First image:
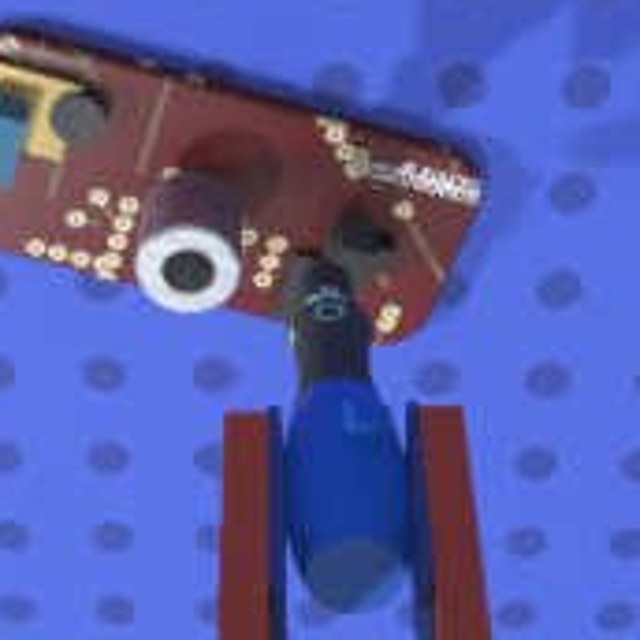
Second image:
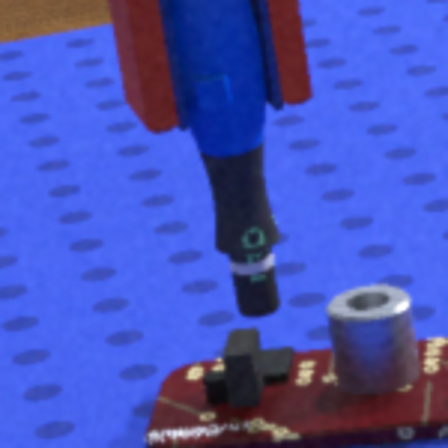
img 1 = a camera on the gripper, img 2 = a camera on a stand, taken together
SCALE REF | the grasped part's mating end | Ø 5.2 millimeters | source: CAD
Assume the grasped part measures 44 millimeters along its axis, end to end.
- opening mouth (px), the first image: [188, 271]
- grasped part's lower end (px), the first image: [325, 282]
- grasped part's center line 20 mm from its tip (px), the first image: [336, 400]
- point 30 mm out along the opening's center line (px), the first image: [174, 476]
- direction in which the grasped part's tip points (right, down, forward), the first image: [-0.02, -0.51, 0.86]
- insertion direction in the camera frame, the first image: [0.00, -0.58, 0.81]
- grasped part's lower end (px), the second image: [259, 308]
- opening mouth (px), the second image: [367, 301]
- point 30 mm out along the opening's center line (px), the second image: [335, 68]
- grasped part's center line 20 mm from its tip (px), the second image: [233, 158]
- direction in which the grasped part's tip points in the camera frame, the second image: [0.09, 0.89, 0.44]
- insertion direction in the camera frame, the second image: [0.09, 0.93, 0.36]
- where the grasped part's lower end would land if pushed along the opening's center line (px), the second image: [262, 324]
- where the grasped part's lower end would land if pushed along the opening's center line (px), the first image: [324, 270]
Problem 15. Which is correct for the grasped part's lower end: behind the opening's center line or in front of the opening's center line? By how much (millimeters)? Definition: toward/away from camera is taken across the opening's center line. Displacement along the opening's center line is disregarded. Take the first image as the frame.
0 mm
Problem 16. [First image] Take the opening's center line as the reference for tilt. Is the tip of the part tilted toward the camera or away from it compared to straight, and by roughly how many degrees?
Away from the camera, 5°
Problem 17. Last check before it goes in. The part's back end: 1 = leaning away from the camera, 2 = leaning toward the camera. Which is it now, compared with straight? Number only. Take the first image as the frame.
2
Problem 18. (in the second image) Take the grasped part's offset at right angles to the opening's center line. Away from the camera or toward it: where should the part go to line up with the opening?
Away from it
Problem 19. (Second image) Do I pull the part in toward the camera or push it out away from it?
Push it out away from the camera, 2 mm.
